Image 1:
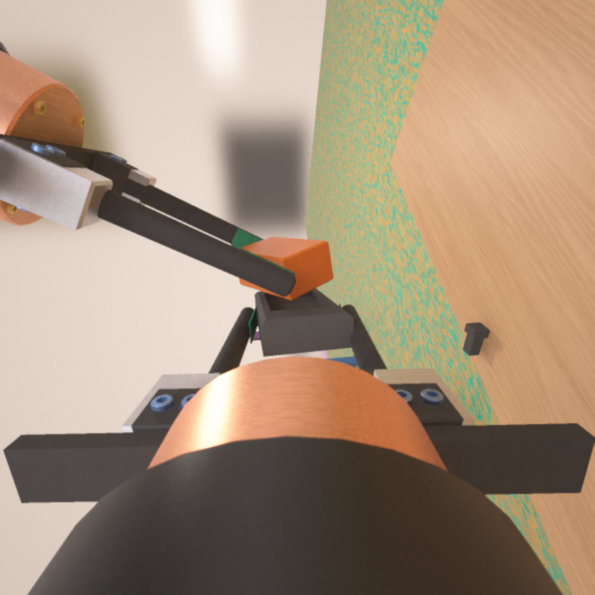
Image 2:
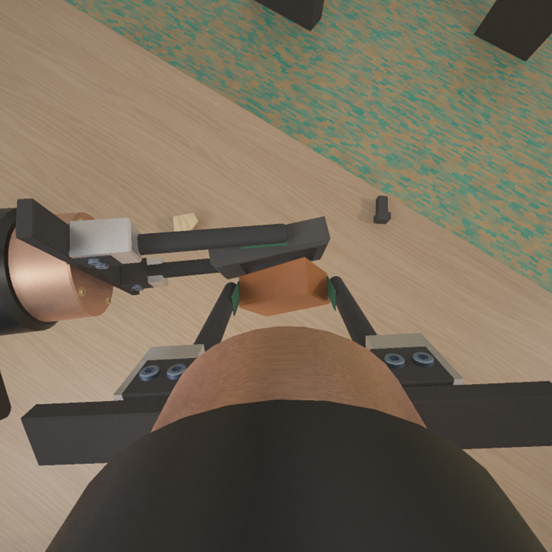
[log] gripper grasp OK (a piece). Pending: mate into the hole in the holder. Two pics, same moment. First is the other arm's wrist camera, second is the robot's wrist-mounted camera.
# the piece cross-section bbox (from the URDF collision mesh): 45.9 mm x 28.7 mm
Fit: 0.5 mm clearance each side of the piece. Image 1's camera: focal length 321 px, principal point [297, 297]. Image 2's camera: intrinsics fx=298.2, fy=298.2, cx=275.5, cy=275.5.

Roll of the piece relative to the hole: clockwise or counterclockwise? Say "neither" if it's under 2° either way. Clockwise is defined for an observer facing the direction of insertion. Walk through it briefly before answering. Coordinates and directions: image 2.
Across its leading end, its midline runs from [254, 281] to [315, 264]
Matched to the hole, that would run from [247, 275] to [318, 271]
So it's rolled about 30° counterclockwise
Answer: counterclockwise

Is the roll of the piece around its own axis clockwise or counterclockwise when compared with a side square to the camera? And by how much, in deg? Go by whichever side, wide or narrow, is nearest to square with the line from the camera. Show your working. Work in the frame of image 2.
Across its leading end, its midline runs from [254, 281] to [315, 264]
Square to the camera, that would run from [247, 275] to [318, 271]
So it's rolled about 31° counterclockwise
Answer: counterclockwise, 31°

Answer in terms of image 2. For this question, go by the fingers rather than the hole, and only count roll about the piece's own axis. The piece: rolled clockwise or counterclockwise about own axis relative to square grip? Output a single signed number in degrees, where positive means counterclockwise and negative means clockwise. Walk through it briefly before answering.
Across its leading end, its midline runs from [254, 281] to [315, 264]
Square in the fingers, that would run from [247, 275] to [318, 271]
So it's rolled about 30° counterclockwise
Answer: +30

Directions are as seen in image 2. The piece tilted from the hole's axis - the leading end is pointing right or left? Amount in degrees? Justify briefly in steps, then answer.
Leading end at [282, 273]
20 mm back along its center line: [284, 305]
If it were straight, that would be at [289, 305]
The difference has a component of 5.1 px left
At about 1.68 px/mm, that's 5.1 / 1.68 = 3.0 mm
Its rear end leans asin(3.0 / 20) = 9° that way, so its leading end points right
Answer: right, 9°

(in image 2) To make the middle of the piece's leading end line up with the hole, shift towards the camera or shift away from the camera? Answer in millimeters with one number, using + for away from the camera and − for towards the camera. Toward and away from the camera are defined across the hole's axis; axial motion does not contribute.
+4.4

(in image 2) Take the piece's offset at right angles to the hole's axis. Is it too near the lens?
Yes

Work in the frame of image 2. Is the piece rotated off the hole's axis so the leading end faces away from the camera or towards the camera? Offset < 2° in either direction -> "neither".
away

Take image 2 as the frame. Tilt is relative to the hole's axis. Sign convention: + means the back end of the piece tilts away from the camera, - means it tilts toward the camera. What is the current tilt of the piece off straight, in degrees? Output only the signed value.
-10
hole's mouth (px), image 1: [293, 298]
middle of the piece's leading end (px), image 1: [284, 283]
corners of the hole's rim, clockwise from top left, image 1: [263, 292], [311, 289], [331, 306], [270, 311]
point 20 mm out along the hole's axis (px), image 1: [292, 261]
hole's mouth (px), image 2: [279, 261]
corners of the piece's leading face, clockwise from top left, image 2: [240, 275], [304, 256], [324, 271], [265, 286]
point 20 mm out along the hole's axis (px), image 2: [286, 292]
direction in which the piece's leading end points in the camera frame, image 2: [-0.04, -0.93, 0.37]
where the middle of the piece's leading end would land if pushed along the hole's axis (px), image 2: [279, 260]
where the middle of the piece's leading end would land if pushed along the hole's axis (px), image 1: [285, 298]

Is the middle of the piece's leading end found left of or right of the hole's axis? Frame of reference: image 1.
left

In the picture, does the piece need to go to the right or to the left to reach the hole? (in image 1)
It needs to go to the right.
